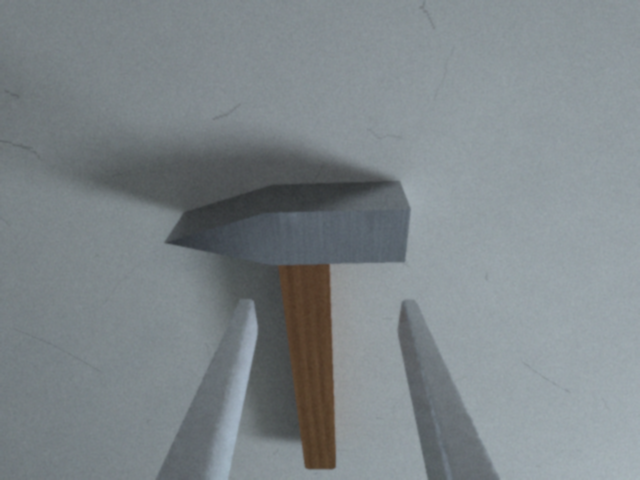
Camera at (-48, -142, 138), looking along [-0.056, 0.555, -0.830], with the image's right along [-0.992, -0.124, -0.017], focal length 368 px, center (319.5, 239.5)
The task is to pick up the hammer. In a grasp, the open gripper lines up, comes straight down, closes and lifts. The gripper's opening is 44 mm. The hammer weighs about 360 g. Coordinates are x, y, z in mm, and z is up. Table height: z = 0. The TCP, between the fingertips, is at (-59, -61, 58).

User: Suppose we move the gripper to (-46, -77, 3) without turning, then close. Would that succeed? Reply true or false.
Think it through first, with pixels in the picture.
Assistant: Open fingertips: (247, 186) and (355, 186)
Their height above the table: 3 mm
Way in: a finger hits the hammer at (366, 225).
Answer: false

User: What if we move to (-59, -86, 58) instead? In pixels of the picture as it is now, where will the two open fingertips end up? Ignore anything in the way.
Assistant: (258, 250) and (421, 250)
